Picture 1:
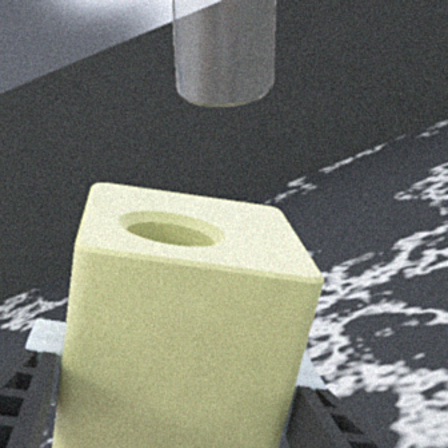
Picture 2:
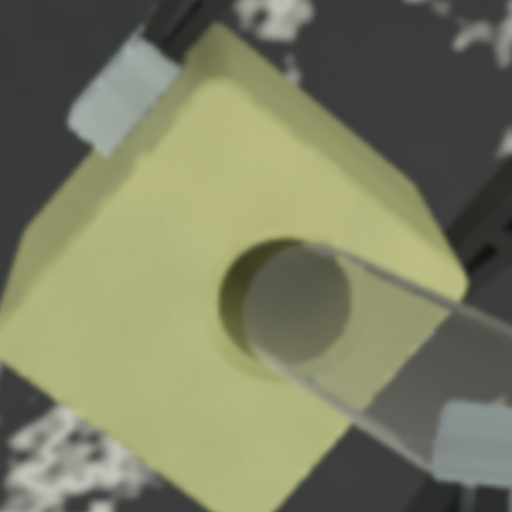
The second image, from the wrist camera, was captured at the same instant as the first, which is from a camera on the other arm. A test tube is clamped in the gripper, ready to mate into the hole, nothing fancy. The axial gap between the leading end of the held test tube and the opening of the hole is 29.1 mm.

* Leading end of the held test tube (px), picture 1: [224, 89]
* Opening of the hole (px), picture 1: [172, 227]
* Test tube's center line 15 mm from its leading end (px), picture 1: [223, 2]
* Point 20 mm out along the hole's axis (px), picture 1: [188, 130]
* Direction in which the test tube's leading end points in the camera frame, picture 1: [0.11, 0.78, 0.62]
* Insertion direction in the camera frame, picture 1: [-0.14, 0.90, 0.41]
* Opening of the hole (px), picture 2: [286, 306]
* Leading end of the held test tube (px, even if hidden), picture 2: [306, 308]
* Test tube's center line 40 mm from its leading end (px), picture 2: [459, 392]
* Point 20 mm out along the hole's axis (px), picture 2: [294, 349]
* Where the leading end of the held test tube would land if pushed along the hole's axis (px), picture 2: [292, 249]
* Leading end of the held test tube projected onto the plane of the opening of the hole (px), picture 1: [196, 241]

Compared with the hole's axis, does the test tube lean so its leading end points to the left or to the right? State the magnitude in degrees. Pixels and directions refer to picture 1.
Right, 11.8°

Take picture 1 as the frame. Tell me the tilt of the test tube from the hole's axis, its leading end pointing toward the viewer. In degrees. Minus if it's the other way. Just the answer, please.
-16.1

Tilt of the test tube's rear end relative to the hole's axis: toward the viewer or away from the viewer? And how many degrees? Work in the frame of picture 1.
Toward, 16.1°

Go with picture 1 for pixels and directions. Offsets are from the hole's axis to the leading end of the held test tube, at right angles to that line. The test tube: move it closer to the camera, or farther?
Farther

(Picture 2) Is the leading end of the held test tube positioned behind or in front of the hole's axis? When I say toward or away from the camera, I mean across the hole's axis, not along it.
In front

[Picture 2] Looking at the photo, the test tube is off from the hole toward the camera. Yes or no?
Yes
